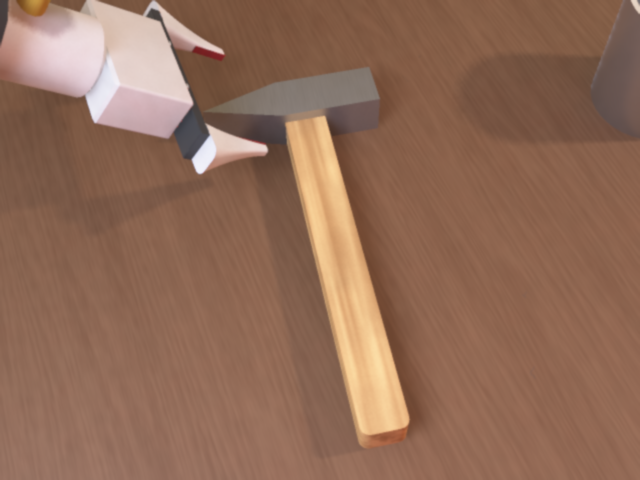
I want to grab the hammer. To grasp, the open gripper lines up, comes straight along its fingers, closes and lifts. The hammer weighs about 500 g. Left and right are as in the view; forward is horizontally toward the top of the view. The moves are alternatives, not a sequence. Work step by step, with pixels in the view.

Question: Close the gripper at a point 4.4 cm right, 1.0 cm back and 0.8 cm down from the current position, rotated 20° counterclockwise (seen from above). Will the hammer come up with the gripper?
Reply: Open fingertips: [276, 87] and [359, 158]
Their height above the table: 2.0 cm
Way in: a finger hits the hammer at [260, 88].
Answer: No.

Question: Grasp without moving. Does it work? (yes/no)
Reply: Open fingertips: [223, 58] and [263, 146]
Their height above the table: 2.8 cm
Way in: clear.
The fingers overlap it by 0.1 cm from their tips.
They meet a corner or a slope.
That's too steep for friction to hold.
Answer: no

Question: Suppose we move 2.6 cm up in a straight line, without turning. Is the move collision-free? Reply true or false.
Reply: Path of the gripper's tip: [242, 100] to [237, 69]
Height above the table: 2.8 cm to 5.4 cm
Nothing is in the way.
Answer: true
